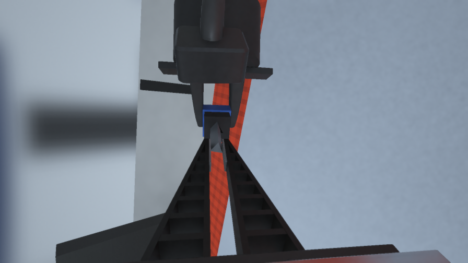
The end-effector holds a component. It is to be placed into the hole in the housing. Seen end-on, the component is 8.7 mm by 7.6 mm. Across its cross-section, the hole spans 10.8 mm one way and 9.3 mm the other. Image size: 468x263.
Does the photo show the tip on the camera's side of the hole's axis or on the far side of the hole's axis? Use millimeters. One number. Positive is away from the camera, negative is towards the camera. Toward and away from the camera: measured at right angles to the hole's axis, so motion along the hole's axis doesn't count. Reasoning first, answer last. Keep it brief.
Tip at (215, 126), hole at (217, 129)
Gap along the axis ≈ 1.0 mm
Pushed straight in, it lands at (215, 126)
Its miss has a component of 3.3 px towards the camera
Scale that way ≈ 1.07 px/mm
Offset = 3.3 / 1.07 = 3.1 mm
So: -3.1
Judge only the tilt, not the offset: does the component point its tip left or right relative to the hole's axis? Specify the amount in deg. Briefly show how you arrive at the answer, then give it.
Tip at (215, 126)
30 mm back along its center line: (216, 144)
If it were straight, that would be at (217, 144)
The difference has a component of 0.5 px left
At about 1.43 px/mm, that's 0.5 / 1.43 = 0.3 mm
Its tail end leans asin(0.3 / 30) = 1° that way, so its tip points right
So: 1° right
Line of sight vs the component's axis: 24°
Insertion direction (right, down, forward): [-0.11, -0.44, 0.89]
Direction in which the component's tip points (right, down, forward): [-0.10, -0.43, 0.90]
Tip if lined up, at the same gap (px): (217, 130)
